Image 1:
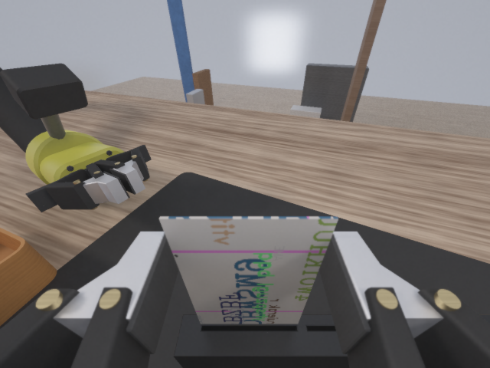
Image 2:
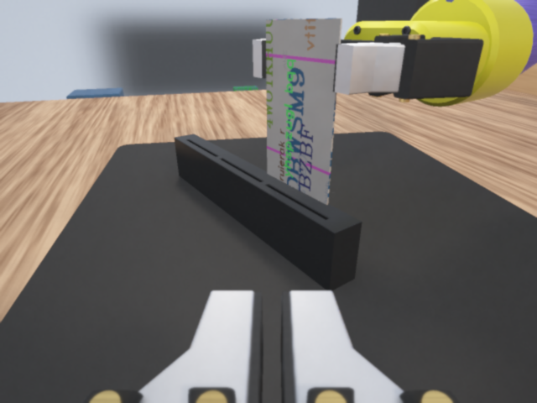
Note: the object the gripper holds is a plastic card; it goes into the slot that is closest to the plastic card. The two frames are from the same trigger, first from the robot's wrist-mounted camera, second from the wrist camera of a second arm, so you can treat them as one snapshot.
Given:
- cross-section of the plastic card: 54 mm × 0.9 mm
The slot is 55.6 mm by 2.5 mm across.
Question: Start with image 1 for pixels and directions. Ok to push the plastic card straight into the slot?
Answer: Yes. It's lined up and straight, so push it straight in.
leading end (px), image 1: [249, 323]
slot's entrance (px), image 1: [249, 328]
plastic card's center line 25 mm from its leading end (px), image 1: [249, 303]
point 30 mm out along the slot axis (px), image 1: [248, 306]
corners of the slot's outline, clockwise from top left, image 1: [201, 325], [296, 325], [297, 330], [200, 330]
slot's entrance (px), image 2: [294, 199]
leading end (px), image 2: [294, 187]
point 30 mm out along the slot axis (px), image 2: [295, 150]
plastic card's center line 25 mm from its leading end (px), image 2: [296, 145]
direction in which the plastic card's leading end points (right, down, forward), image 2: [0.00, 0.89, 0.45]
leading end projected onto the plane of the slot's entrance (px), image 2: [294, 199]
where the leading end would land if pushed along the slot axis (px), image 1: [249, 328]
